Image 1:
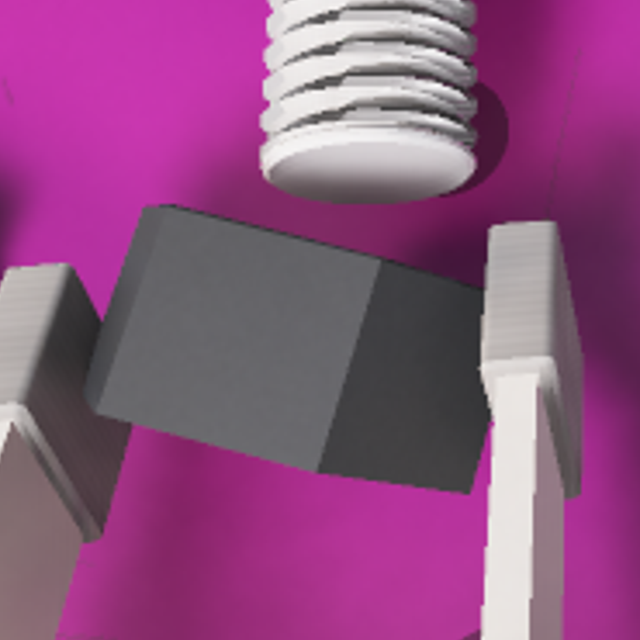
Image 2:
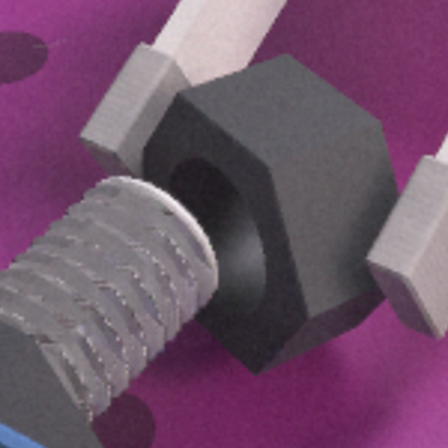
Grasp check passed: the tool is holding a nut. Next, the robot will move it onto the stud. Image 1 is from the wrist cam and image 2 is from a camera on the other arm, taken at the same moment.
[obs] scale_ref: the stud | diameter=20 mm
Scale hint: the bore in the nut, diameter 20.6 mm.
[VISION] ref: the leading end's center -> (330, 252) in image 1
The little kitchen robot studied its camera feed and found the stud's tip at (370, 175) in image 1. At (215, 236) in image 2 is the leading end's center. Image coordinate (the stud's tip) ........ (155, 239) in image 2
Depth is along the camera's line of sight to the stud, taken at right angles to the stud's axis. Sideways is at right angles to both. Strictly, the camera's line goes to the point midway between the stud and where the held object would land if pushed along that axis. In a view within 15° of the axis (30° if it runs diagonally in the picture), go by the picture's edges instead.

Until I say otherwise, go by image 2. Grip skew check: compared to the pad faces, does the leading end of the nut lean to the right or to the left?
Left

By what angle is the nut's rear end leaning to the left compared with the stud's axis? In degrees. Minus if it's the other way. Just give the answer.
-20

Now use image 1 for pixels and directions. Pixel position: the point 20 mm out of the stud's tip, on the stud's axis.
(366, 397)

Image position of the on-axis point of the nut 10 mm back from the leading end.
(296, 361)

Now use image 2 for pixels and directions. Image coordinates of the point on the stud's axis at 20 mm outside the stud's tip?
(251, 146)

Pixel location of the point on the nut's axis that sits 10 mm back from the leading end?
(280, 209)

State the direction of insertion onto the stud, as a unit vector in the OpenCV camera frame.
[-0.52, 0.52, -0.67]

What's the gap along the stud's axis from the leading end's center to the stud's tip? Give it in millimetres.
6.2 mm

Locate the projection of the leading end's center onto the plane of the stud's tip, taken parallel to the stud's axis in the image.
(185, 267)

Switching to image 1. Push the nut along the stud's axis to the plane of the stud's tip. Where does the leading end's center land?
(332, 187)

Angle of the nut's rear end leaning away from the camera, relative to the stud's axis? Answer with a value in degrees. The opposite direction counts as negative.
+13
